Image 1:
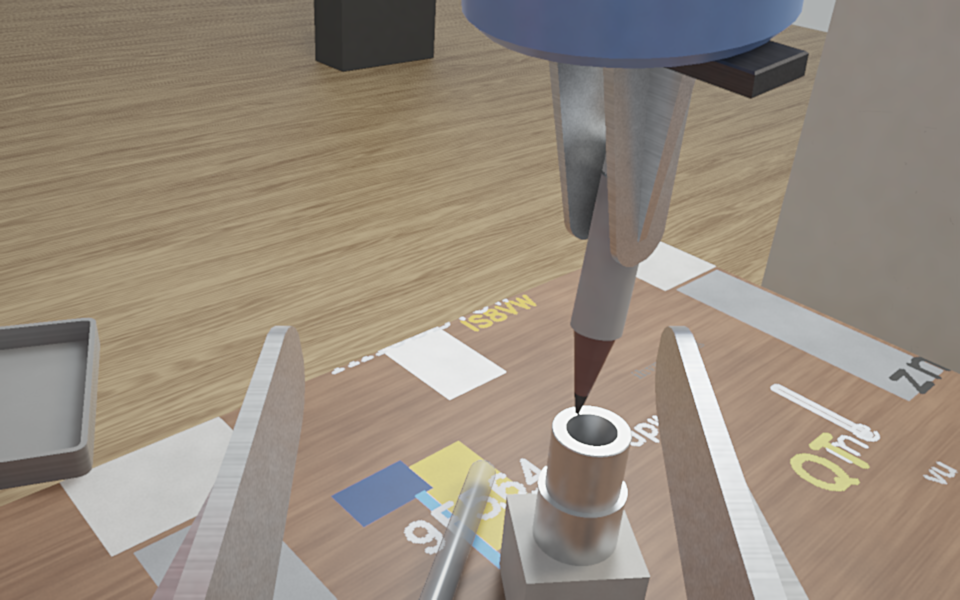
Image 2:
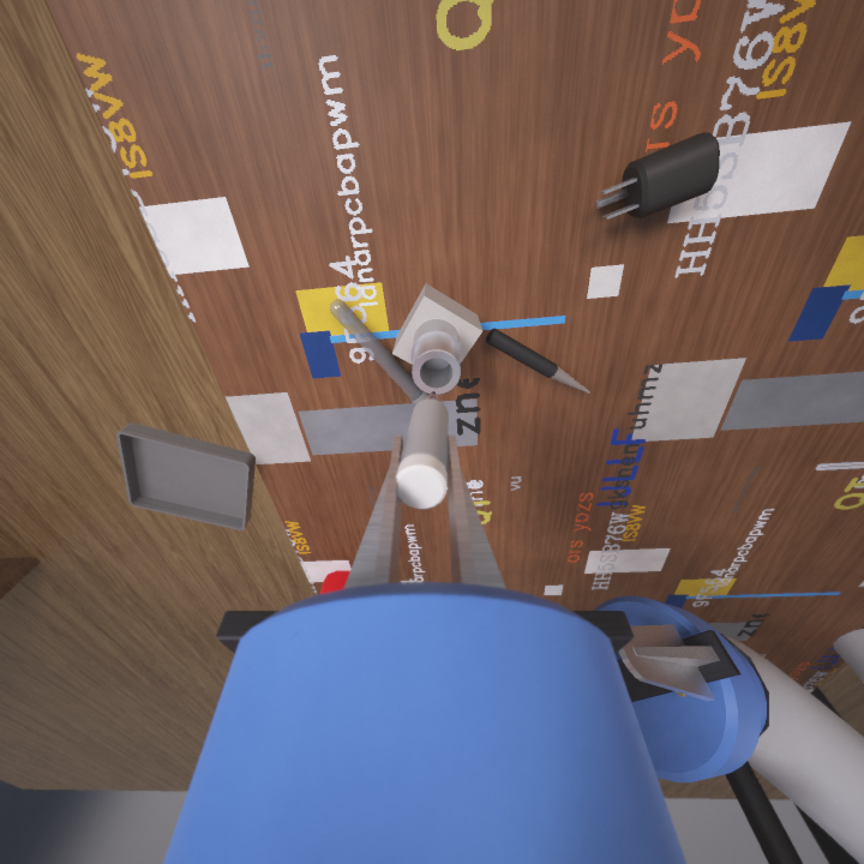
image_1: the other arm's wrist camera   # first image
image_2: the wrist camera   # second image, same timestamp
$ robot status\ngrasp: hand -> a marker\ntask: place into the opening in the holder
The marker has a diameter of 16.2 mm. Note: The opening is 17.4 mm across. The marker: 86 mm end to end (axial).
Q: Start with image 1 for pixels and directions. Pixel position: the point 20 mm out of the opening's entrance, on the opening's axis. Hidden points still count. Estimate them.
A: (600, 379)

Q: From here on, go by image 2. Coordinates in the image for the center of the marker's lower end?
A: (433, 392)

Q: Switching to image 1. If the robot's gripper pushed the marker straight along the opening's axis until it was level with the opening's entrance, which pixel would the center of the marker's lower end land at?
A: (573, 435)

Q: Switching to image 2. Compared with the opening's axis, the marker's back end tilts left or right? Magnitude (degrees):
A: left, 2°

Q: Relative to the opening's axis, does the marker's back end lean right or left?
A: left

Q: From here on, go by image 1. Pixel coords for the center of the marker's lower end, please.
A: (577, 413)

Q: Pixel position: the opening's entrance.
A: (591, 429)

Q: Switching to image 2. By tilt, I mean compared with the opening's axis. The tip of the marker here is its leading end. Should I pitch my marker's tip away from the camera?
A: No.

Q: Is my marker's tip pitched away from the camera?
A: Yes.

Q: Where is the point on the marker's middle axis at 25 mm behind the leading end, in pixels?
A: (431, 411)

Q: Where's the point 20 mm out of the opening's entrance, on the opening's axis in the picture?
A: (436, 390)

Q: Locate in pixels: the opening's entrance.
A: (436, 373)

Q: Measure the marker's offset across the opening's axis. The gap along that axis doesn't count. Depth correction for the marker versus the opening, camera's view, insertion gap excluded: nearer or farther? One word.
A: nearer

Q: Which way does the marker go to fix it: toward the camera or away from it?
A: Toward the camera, 7.0 mm.

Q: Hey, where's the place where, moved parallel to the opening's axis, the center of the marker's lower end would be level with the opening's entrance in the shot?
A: (433, 385)

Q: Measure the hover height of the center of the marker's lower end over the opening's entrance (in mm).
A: 8.8 mm

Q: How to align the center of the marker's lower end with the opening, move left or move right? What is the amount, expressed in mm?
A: right, 1.3 mm
